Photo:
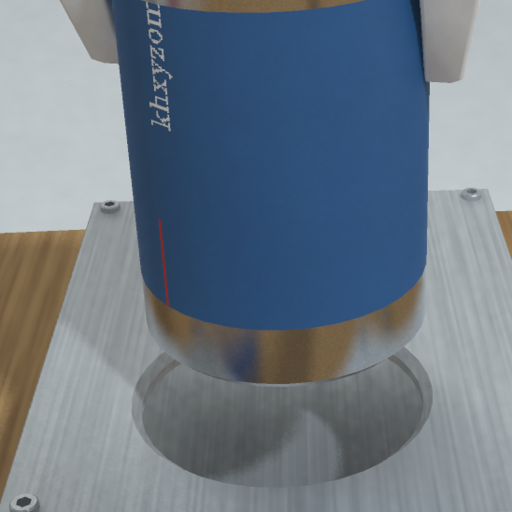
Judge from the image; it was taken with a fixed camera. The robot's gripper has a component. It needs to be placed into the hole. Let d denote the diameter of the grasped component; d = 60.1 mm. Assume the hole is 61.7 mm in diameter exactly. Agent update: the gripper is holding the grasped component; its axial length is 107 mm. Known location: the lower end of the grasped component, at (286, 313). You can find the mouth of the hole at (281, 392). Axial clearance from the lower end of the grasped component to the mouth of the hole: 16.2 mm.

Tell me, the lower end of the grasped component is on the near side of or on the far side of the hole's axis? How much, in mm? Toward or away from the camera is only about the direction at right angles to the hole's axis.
Far side, 6 mm
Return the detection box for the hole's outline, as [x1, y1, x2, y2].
[140, 319, 423, 480]
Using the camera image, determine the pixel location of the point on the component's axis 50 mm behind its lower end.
(276, 96)
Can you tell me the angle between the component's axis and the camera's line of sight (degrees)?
59 degrees
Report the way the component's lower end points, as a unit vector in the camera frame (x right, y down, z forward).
[0.04, 0.88, 0.48]
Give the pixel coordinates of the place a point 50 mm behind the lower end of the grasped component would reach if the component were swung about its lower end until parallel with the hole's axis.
(276, 96)
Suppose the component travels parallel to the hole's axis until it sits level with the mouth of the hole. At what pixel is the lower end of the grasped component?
(288, 376)
